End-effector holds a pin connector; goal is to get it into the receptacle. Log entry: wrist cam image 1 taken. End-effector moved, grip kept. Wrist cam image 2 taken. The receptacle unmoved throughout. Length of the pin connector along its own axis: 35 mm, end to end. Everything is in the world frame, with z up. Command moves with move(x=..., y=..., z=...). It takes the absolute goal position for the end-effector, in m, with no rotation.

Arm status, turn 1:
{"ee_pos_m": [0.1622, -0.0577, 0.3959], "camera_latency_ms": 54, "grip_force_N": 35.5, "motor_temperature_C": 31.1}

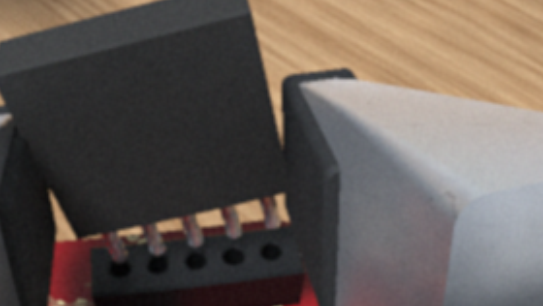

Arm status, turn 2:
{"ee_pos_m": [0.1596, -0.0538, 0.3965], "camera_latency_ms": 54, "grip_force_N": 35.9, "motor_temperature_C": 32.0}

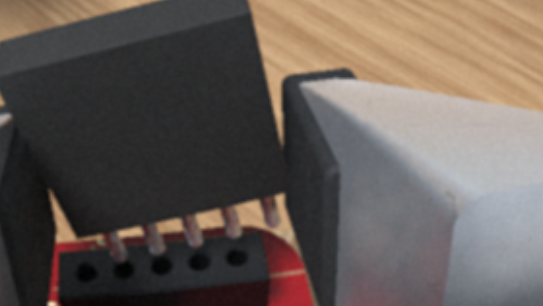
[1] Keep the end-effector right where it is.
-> move(x=0.1596, y=-0.0538, z=0.3965)
